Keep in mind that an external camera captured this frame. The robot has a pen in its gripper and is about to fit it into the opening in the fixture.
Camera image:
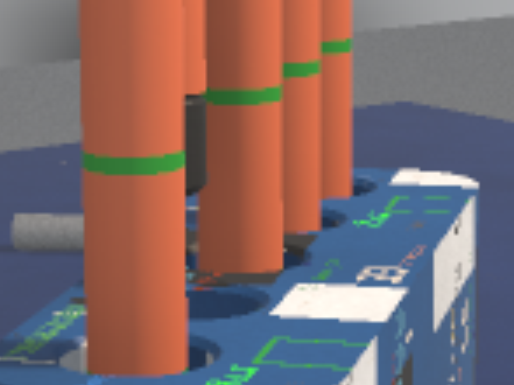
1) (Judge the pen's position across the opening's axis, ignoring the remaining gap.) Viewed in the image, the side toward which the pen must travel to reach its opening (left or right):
Right

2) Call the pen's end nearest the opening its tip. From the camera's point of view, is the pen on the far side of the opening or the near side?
The far side
